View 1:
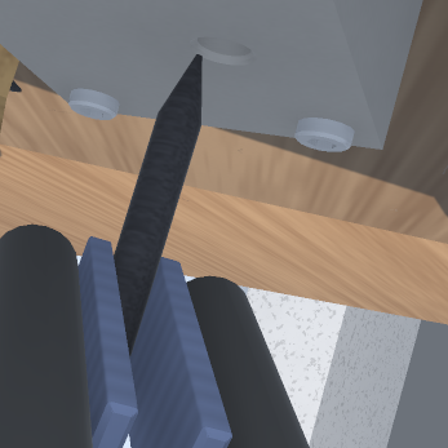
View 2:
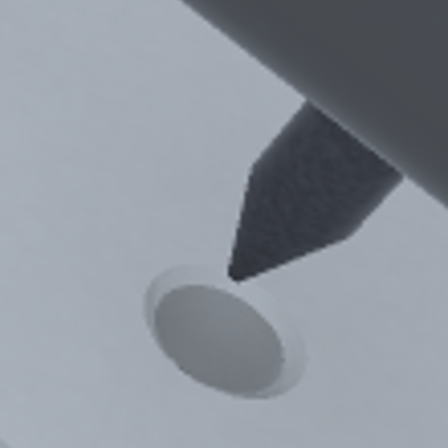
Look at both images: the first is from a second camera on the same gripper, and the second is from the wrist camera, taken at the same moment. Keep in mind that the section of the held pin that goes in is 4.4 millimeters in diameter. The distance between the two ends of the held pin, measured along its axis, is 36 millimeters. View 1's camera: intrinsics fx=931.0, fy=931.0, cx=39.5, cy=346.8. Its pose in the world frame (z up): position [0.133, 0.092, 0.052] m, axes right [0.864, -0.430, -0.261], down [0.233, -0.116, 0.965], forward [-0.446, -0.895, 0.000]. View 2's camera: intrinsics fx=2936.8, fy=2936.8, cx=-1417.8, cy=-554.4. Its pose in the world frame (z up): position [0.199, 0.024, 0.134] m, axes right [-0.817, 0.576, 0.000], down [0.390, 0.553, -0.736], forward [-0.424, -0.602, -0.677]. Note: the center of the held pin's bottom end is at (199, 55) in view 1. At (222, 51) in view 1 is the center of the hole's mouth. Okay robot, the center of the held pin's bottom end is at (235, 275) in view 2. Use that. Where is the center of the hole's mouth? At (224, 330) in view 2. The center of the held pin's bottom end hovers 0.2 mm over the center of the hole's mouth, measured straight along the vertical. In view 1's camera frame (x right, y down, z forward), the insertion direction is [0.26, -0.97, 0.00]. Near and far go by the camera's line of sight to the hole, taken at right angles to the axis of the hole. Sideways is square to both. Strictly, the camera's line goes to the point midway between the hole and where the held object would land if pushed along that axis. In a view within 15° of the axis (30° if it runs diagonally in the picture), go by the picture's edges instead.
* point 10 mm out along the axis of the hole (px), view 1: (194, 153)
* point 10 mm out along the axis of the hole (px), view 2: (317, 200)
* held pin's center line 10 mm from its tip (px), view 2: (342, 153)
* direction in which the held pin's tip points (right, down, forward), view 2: [-0.05, 0.71, 0.71]
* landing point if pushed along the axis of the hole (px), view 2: (233, 277)
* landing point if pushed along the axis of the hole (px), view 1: (199, 54)

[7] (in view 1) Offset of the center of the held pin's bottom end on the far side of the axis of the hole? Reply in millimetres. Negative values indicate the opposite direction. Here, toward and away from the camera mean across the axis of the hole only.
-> 2.1

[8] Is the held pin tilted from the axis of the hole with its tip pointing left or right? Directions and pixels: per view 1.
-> right

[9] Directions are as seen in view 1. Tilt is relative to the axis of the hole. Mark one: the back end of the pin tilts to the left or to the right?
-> left

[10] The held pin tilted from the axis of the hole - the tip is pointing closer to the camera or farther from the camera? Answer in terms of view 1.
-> farther

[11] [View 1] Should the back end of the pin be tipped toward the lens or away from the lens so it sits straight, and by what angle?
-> Away from the lens, 2.9°

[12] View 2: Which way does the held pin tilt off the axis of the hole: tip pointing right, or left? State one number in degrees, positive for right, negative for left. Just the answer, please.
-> -3.5
